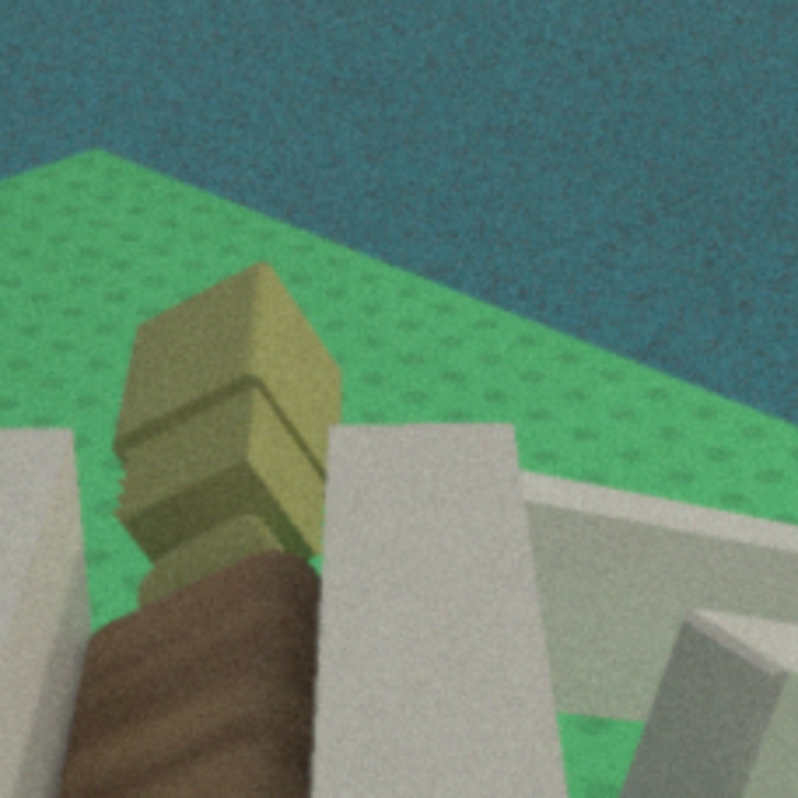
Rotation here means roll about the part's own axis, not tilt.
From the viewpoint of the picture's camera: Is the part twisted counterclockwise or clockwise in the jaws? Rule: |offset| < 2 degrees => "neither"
counterclockwise
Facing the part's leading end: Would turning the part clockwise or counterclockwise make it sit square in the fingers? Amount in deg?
counterclockwise, 29 degrees
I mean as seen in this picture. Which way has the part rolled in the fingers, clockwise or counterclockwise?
counterclockwise
